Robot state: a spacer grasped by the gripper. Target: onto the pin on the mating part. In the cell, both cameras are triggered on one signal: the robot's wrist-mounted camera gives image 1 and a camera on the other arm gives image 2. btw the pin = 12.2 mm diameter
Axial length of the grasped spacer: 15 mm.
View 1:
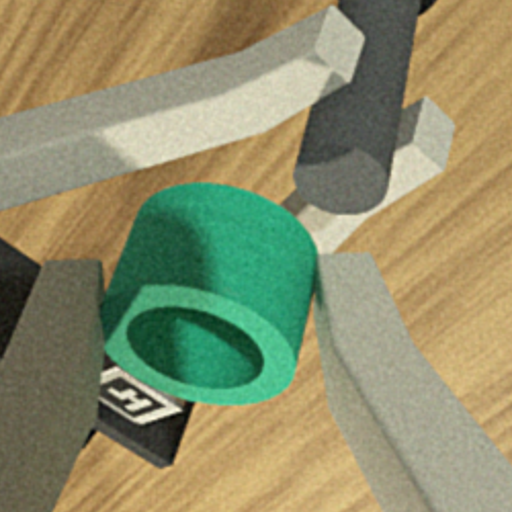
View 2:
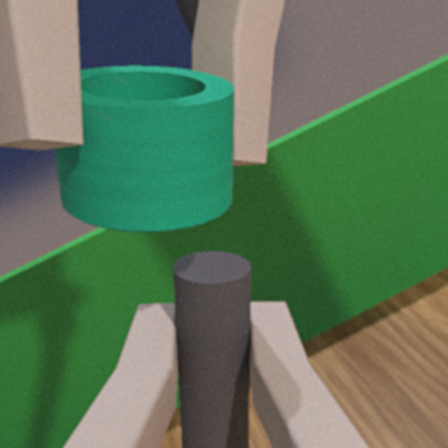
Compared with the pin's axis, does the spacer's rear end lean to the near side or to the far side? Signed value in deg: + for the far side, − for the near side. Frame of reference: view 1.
3
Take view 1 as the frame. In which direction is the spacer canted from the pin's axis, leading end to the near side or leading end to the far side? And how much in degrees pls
Near side, 3 degrees
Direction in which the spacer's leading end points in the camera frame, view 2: [-0.05, 0.85, 0.52]
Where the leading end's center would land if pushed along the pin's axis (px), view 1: (250, 169)
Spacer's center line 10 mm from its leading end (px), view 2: (144, 124)
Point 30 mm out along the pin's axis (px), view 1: (298, 373)
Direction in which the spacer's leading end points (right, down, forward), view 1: [0.20, -0.77, 0.61]
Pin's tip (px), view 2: (212, 266)
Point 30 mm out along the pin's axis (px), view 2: (208, 62)
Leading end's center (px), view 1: (226, 247)
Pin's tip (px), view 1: (340, 181)
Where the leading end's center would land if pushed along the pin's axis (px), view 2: (154, 289)
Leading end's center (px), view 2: (148, 198)
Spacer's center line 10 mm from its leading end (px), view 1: (205, 314)
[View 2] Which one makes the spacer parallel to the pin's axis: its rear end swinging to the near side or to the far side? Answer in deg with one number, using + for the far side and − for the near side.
3
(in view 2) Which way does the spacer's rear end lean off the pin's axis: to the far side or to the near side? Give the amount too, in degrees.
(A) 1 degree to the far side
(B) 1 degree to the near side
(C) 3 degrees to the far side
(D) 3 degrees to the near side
D
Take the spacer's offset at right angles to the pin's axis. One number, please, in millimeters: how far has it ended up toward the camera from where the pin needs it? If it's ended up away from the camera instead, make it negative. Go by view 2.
+7.6 mm
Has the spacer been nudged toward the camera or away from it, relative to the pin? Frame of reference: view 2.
Toward it
